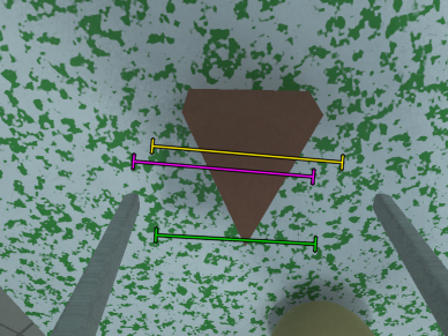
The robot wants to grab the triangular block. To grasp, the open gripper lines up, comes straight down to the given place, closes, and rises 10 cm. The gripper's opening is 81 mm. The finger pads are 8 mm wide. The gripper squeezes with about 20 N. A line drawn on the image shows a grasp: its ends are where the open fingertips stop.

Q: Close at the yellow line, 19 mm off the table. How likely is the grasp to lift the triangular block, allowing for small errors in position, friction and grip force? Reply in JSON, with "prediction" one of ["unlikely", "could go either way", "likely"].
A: {"prediction": "likely"}
